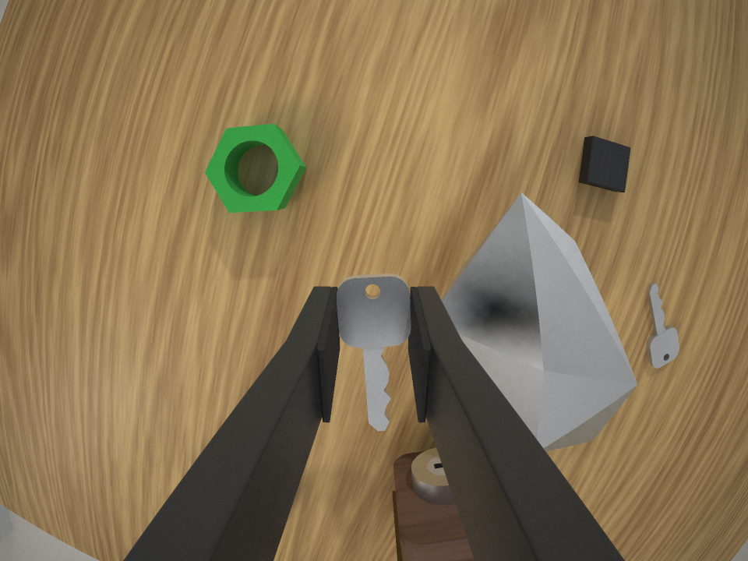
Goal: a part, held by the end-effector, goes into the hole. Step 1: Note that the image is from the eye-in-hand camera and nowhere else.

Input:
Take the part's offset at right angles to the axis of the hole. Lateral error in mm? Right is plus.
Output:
-19.9 mm

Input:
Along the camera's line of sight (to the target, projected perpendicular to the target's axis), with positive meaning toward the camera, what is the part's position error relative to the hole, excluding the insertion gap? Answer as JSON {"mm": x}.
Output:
{"mm": 28.2}

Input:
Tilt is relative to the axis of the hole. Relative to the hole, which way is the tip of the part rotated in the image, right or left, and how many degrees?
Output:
Left, 4 degrees
